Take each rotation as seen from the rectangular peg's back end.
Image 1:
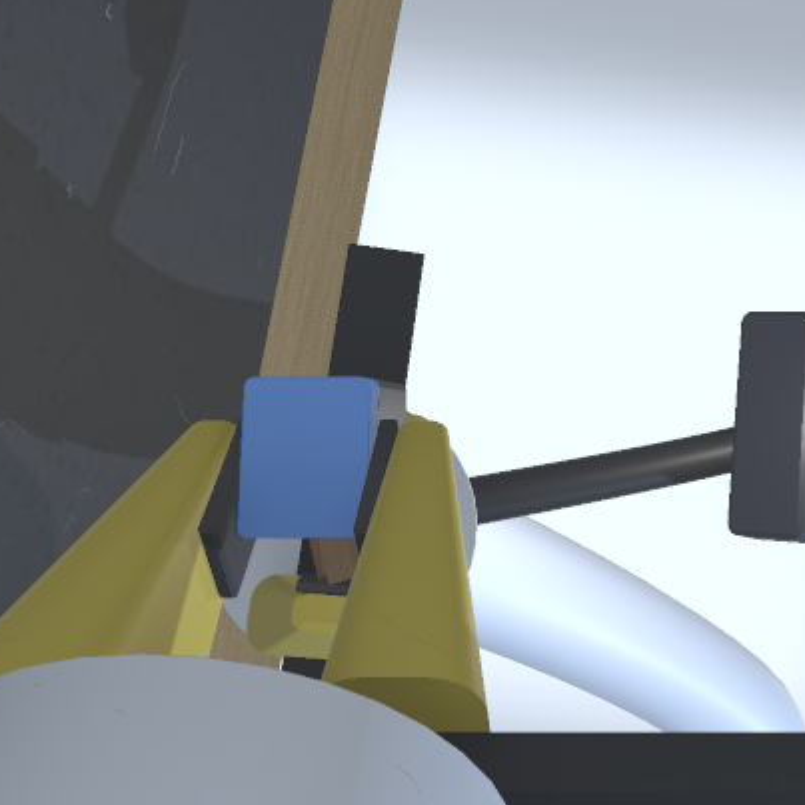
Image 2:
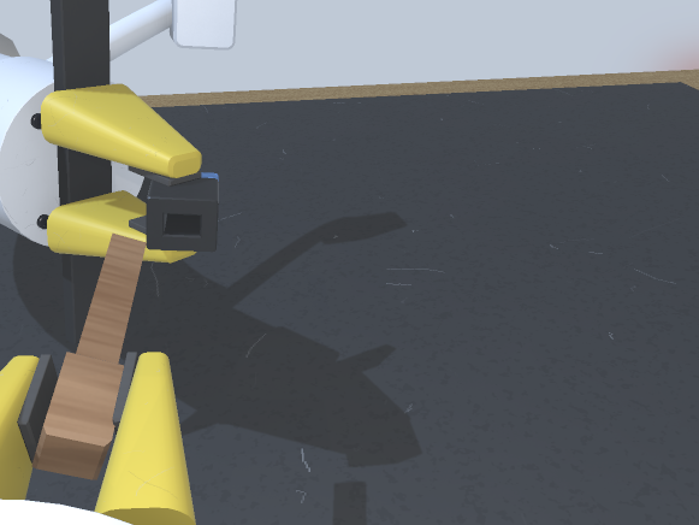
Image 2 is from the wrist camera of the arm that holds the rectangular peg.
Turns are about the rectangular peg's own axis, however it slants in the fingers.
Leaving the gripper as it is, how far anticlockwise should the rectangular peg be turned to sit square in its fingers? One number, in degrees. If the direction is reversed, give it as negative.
21.7

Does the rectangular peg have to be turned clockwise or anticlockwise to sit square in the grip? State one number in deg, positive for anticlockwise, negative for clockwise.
21.7
